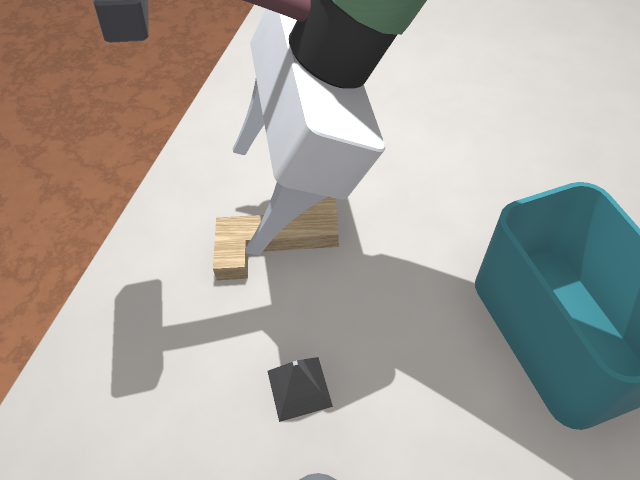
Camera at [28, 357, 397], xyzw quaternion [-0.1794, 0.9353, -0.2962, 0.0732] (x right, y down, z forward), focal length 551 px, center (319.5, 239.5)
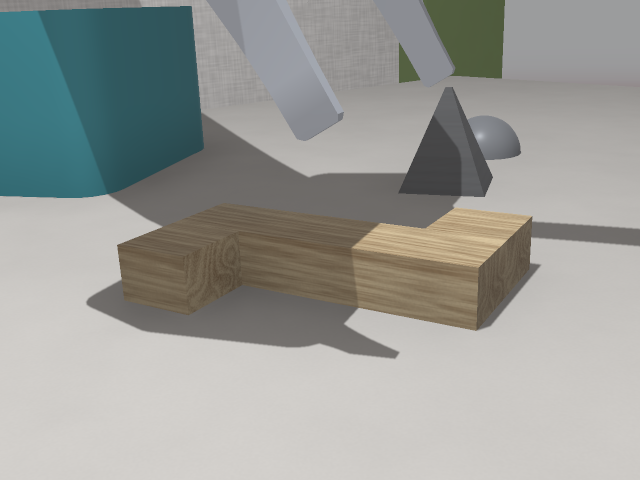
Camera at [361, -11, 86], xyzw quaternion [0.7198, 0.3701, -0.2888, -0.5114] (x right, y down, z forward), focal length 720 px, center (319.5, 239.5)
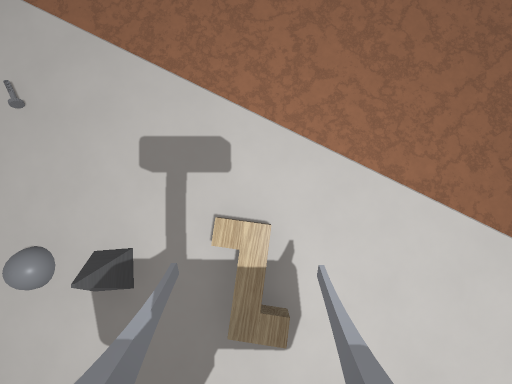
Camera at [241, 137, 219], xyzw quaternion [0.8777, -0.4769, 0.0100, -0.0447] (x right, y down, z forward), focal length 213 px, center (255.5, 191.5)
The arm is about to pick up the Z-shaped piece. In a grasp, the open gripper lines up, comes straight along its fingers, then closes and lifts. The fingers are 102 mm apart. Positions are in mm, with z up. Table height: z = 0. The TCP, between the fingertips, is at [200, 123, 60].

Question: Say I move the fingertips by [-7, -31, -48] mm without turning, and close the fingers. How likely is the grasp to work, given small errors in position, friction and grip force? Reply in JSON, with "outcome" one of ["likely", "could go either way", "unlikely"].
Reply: {"outcome": "likely"}

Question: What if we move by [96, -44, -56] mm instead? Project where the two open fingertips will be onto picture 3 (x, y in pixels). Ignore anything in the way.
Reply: [288, 195] and [391, 196]
